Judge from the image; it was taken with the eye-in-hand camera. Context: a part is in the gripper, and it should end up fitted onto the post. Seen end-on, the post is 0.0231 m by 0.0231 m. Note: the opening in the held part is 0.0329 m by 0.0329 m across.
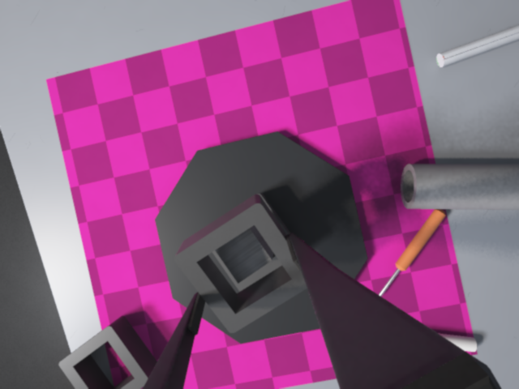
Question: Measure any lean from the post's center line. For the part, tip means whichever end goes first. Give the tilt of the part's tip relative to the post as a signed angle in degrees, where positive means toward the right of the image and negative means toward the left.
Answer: -6°
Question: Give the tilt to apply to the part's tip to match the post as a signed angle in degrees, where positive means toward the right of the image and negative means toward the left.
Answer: +6°
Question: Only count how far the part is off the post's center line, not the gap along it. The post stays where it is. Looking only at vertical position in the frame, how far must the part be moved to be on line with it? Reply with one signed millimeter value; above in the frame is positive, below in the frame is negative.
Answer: -1.4 mm
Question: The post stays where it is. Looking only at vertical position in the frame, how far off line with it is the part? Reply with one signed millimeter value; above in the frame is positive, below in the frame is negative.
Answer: +1.4 mm
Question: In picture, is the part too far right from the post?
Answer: Yes
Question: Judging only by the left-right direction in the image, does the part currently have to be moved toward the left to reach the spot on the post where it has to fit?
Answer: Yes
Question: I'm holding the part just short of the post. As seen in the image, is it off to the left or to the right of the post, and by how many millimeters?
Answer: To the right, 1.8 mm
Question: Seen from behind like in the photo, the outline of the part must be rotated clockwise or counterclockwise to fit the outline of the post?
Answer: counterclockwise
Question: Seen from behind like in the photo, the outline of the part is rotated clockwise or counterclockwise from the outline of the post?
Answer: clockwise
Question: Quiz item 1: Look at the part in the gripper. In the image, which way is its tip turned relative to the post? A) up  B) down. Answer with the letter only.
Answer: A
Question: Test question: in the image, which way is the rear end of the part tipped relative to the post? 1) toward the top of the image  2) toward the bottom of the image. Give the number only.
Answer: 2
